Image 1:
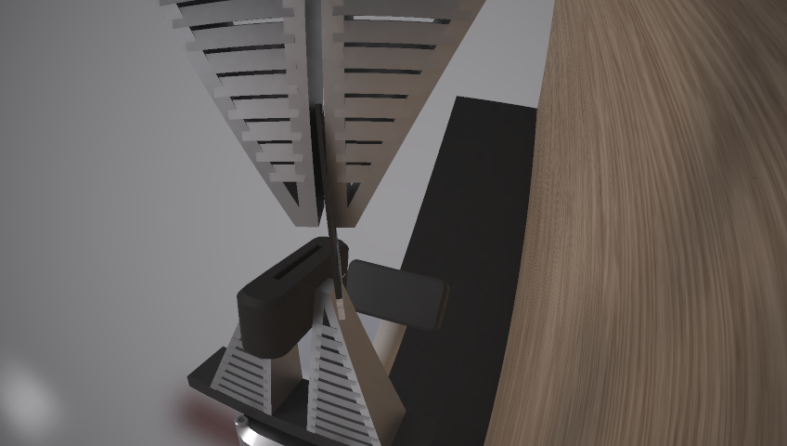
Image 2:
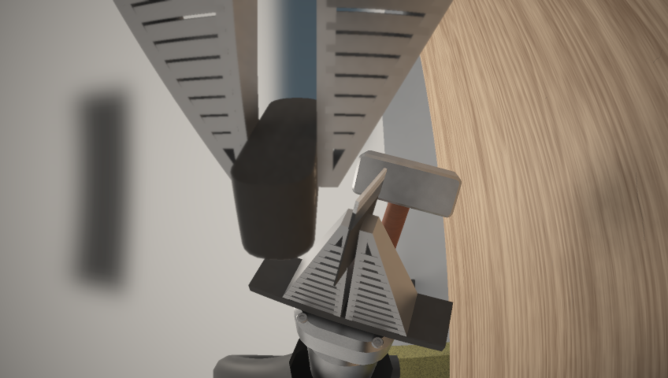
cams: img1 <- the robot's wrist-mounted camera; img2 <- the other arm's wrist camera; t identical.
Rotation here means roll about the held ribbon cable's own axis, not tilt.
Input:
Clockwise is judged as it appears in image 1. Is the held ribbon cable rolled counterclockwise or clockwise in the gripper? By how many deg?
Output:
counterclockwise, 7°
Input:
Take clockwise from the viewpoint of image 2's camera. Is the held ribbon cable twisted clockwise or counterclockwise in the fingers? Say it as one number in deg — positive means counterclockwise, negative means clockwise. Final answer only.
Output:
-7
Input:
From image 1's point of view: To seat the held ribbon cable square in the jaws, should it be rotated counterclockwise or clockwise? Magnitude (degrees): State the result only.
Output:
clockwise, 7°
